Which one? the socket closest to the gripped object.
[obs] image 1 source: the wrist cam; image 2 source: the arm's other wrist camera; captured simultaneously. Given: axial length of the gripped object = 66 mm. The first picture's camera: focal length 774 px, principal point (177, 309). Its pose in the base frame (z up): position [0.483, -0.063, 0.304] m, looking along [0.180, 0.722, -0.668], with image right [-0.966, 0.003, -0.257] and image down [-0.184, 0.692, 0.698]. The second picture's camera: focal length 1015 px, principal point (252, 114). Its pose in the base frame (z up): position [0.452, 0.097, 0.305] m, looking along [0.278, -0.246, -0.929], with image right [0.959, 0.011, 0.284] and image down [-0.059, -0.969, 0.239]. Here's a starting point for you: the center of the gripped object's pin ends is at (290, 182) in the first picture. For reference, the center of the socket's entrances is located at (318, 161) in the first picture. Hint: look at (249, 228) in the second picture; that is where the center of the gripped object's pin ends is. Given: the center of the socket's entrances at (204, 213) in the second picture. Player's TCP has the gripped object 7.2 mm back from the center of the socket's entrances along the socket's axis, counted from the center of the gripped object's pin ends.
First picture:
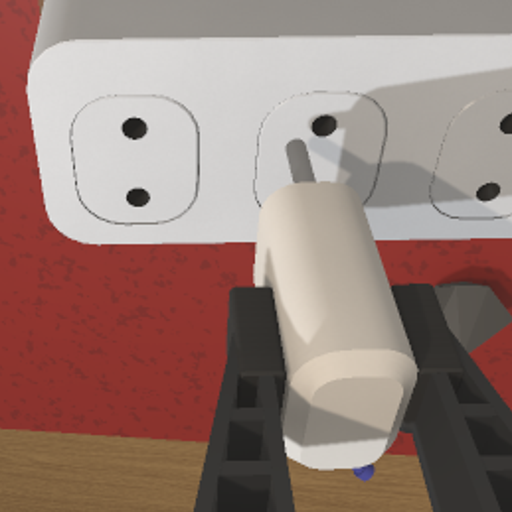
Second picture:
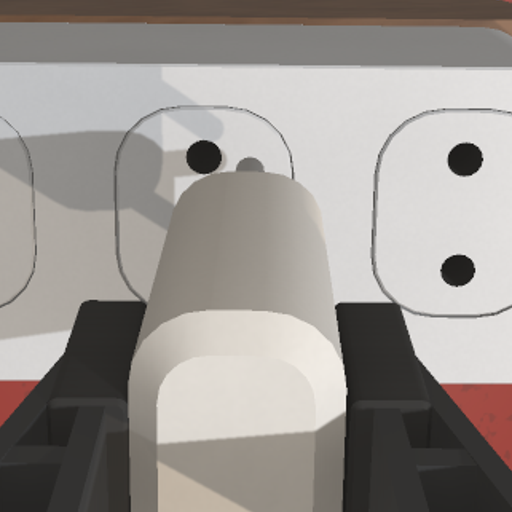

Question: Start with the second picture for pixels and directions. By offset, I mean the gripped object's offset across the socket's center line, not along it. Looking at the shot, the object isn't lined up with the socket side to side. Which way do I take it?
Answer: Left

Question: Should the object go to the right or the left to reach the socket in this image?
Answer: The left

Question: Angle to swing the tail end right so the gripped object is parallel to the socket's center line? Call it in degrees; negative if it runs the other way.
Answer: +1.3

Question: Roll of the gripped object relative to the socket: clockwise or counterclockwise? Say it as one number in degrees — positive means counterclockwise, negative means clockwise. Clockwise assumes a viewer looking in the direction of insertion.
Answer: 0.0

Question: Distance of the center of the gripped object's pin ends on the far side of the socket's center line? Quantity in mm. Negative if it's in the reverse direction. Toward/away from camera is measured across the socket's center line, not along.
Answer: -1

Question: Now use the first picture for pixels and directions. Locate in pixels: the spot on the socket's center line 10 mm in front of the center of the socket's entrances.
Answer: (325, 188)

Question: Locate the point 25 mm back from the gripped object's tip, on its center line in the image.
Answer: (308, 257)

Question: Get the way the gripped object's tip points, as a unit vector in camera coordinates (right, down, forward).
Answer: [-0.04, -0.72, 0.69]

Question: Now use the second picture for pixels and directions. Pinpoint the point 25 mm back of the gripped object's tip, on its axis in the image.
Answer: (245, 296)

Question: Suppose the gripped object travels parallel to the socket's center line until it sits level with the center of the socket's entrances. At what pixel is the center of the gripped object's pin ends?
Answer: (249, 212)

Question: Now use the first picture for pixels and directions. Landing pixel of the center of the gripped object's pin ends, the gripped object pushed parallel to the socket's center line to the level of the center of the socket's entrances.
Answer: (286, 162)
